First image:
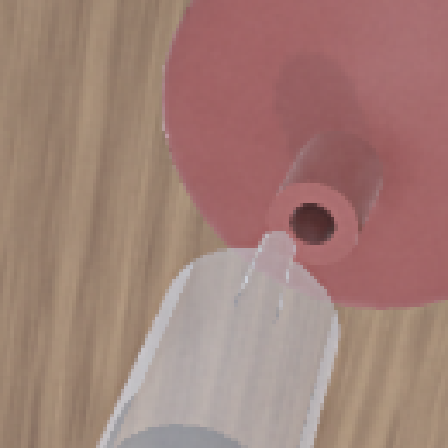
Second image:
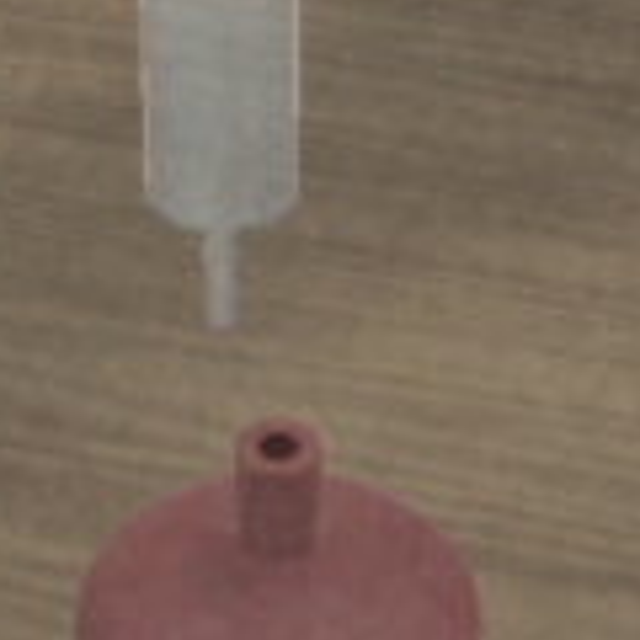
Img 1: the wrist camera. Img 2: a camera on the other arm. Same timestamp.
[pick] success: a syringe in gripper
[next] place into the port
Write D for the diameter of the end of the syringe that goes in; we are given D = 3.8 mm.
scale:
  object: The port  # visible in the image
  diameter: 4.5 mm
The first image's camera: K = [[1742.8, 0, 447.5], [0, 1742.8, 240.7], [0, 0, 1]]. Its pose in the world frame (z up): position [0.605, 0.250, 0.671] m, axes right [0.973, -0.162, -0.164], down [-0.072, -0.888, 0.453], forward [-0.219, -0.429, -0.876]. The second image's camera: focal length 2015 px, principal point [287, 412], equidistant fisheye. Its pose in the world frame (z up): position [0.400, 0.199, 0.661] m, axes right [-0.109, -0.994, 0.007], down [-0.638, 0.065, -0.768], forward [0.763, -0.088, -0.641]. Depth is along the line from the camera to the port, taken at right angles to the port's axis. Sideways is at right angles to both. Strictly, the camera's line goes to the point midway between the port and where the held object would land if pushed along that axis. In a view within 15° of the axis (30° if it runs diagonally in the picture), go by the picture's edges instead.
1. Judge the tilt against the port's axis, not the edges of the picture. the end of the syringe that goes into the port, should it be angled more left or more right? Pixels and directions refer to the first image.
right
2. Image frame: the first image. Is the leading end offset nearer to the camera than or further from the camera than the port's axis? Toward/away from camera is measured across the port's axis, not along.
nearer
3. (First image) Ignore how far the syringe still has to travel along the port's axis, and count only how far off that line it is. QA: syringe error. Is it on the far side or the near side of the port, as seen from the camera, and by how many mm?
Near side, 5.4 mm
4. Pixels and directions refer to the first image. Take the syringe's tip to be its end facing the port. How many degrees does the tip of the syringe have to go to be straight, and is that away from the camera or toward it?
3°, toward the camera
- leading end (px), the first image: [278, 246]
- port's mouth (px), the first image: [312, 224]
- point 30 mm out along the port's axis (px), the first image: [227, 388]
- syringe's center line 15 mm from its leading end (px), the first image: [248, 332]
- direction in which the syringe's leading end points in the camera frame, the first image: [0.07, -0.45, 0.89]
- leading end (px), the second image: [222, 319]
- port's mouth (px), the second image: [278, 446]
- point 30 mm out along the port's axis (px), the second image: [280, 203]
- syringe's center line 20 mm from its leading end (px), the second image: [220, 137]
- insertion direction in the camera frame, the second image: [-0.01, 0.77, 0.64]
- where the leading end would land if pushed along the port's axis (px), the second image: [224, 438]
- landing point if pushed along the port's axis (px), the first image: [319, 171]
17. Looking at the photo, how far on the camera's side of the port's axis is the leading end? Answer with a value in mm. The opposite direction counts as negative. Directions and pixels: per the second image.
-1.2
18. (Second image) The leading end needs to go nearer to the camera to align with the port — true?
yes
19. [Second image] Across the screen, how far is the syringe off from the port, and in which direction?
5.5 mm to the left
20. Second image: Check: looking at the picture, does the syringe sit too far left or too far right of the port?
Too far left
